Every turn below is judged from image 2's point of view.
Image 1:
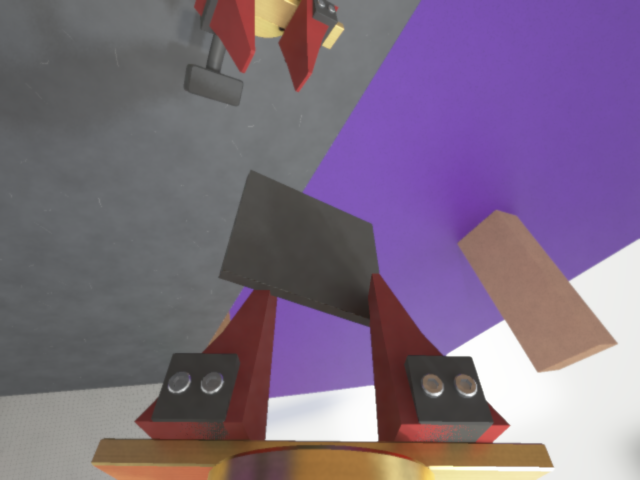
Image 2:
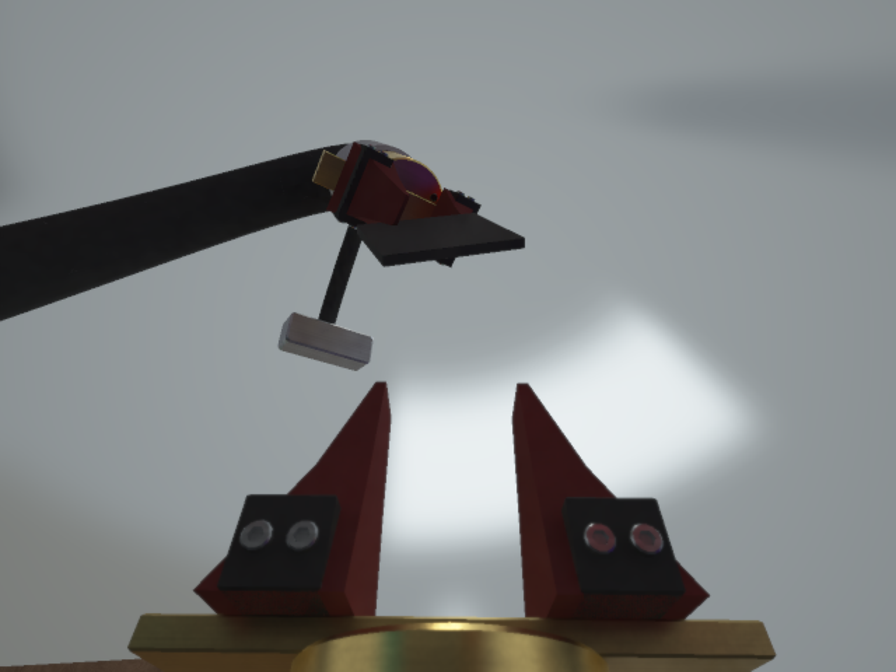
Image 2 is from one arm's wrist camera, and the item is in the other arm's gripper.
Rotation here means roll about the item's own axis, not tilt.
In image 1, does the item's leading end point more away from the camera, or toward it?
Away
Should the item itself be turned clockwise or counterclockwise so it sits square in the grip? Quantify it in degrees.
29.0 degrees clockwise
